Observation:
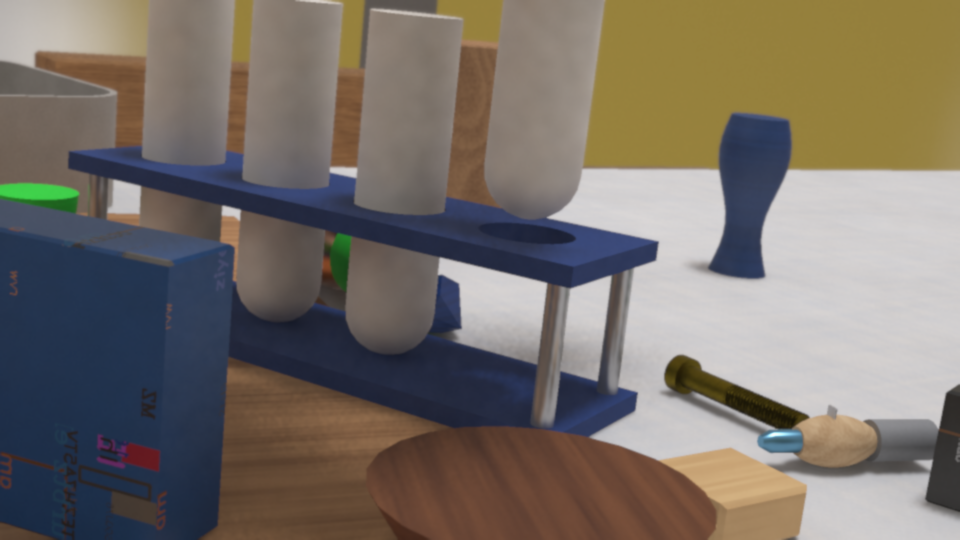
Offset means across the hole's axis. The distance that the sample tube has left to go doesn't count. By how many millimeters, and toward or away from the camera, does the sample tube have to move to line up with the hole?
1.9 mm away from the camera.

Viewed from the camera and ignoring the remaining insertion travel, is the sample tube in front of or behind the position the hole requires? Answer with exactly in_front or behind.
in_front
